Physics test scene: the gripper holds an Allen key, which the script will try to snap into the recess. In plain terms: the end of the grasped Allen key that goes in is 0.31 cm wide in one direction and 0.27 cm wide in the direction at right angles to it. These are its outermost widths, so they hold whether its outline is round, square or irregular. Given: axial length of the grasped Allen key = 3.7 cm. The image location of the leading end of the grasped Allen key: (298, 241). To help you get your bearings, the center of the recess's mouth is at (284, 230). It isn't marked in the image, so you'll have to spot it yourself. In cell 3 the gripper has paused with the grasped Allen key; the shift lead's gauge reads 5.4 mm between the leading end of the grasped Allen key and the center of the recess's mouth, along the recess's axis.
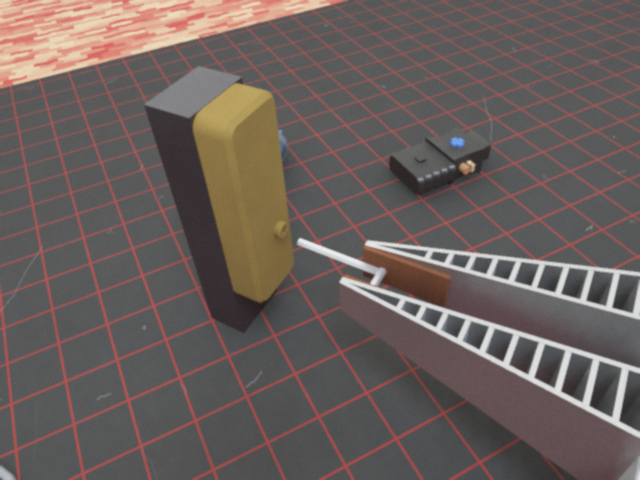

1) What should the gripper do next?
Shift the Allen key 0.21 cm up in the image and 0.50 cm towards the camera. Then guide it straight in.
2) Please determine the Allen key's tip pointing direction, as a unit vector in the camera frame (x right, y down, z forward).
[-0.87, -0.33, 0.37]
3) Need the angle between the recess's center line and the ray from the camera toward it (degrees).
64°
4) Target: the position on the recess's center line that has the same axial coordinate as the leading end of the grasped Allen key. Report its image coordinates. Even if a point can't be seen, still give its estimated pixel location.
(295, 235)
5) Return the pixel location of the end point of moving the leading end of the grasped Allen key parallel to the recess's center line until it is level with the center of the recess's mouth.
(287, 237)
